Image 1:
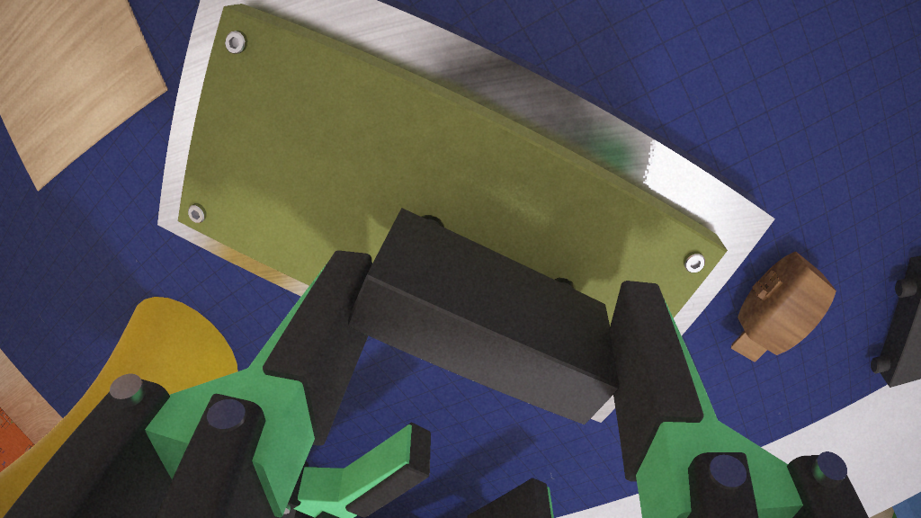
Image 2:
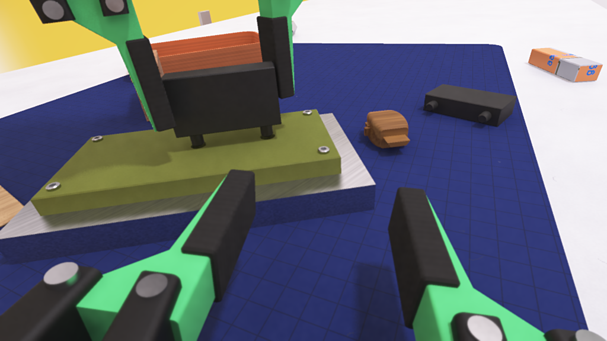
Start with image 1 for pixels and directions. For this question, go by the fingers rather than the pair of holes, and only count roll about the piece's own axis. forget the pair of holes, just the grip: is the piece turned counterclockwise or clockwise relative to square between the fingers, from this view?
clockwise

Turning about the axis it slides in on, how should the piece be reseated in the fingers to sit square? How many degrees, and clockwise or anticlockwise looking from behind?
22.0 degrees anticlockwise

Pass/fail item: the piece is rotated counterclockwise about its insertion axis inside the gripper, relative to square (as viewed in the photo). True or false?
False
